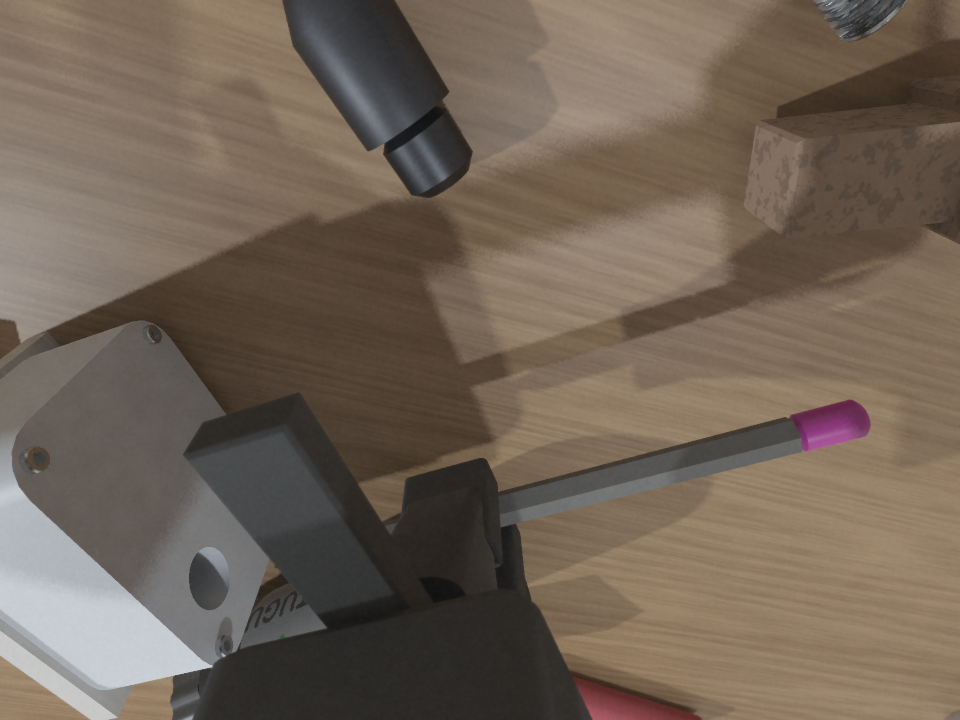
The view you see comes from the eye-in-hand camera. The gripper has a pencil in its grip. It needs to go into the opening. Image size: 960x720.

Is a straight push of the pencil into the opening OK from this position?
Yes. It's lined up and straight, so push it straight in.

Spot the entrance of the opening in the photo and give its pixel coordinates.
[210, 577]

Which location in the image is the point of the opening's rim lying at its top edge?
[206, 547]

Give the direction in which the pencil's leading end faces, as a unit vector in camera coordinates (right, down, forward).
[-0.94, 0.29, 0.16]

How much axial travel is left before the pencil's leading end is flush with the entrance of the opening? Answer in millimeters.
17 mm

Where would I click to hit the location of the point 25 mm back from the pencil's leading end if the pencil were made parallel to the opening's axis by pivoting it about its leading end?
[374, 541]

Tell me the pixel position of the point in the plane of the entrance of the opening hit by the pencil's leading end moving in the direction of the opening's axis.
[211, 582]
